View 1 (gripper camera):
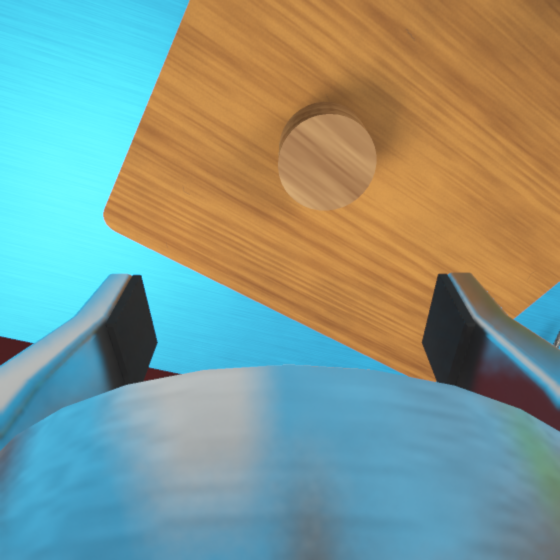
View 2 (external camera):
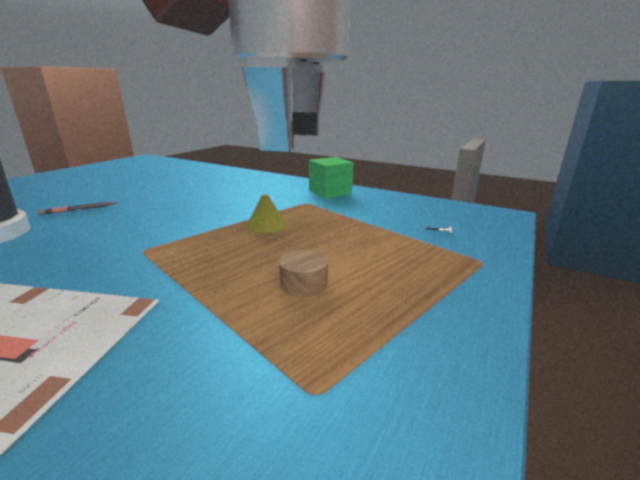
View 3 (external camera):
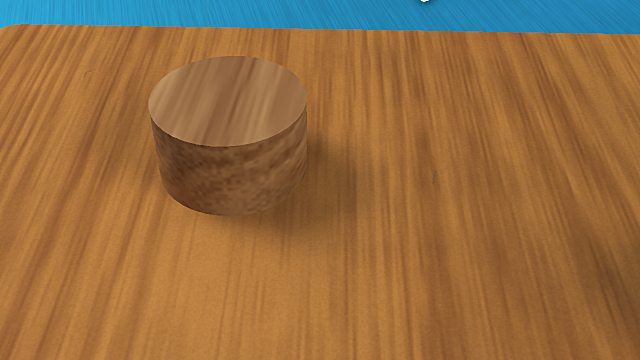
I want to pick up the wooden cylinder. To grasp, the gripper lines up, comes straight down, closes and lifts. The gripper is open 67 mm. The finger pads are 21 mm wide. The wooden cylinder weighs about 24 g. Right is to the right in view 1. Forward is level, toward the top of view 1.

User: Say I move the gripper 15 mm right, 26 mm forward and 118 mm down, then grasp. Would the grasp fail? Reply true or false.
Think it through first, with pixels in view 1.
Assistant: Open fingertips: (247, 98) and (399, 96)
Their height above the table: 16 mm
Way in: clear.
The fingers overlap it by 9 mm from their tips.
They only catch its edge, so the first finger pushes it aside.
Answer: true

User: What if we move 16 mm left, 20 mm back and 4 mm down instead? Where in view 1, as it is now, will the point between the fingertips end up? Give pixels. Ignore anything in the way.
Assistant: (231, 355)

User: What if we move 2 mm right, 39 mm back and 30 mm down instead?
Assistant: (292, 342)
